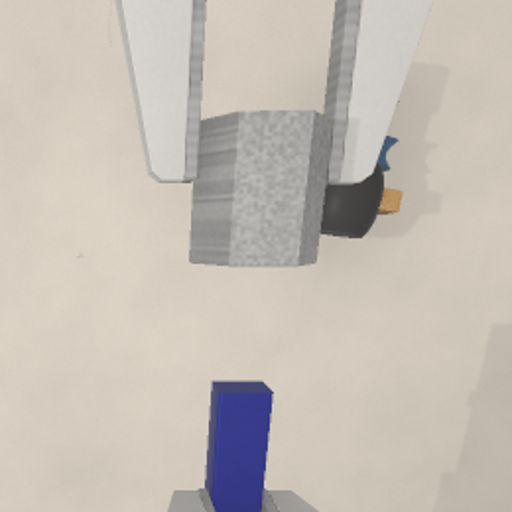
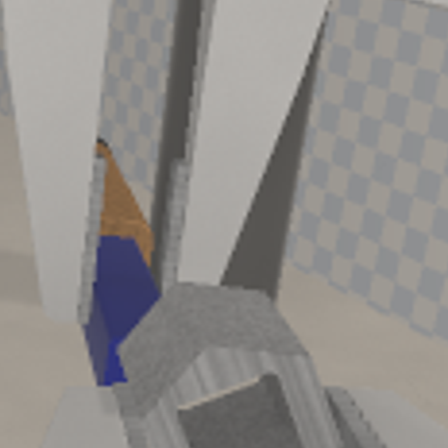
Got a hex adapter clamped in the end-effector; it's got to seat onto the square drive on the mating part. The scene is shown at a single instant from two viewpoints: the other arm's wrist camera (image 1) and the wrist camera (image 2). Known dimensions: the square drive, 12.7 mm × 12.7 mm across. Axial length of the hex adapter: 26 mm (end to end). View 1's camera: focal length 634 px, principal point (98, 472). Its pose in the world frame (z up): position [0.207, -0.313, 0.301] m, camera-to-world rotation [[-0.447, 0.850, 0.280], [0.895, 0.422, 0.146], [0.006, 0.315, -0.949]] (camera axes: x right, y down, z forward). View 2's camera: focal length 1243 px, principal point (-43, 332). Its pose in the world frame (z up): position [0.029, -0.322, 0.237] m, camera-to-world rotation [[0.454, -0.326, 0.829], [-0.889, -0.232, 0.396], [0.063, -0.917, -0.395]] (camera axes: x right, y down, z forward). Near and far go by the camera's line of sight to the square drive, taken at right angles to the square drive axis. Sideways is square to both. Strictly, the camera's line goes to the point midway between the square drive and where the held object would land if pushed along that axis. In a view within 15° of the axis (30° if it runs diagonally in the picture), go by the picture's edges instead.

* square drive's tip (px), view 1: (241, 386)
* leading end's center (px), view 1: (252, 263)
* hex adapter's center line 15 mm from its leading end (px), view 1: (259, 182)
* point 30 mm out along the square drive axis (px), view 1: (252, 255)
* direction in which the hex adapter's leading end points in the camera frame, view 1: [0.00, 0.93, 0.36]
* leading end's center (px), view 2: (204, 358)
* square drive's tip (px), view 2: (142, 374)
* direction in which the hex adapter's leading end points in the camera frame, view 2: [0.01, -0.35, 0.94]
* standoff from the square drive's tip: 29.0 mm
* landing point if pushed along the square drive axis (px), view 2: (173, 293)
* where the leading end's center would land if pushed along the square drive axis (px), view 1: (240, 402)

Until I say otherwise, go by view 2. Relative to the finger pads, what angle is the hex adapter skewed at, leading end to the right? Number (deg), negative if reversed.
0

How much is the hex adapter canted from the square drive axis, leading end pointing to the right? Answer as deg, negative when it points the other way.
0

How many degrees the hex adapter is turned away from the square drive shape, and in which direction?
28° counterclockwise

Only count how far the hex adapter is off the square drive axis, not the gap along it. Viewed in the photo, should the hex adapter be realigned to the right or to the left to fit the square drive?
Left

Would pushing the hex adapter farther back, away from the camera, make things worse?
No
